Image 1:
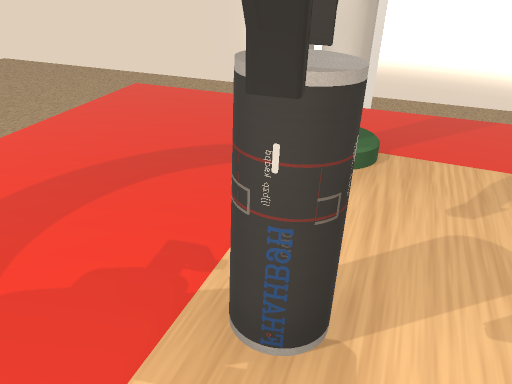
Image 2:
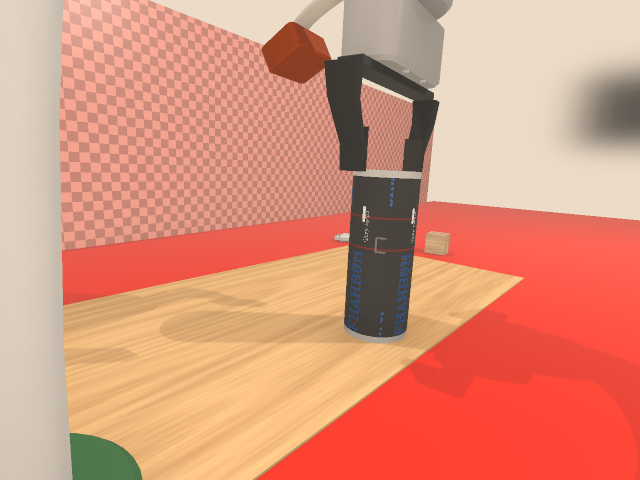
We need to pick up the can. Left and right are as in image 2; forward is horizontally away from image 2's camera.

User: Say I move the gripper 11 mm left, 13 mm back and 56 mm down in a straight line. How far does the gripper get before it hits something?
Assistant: All the way
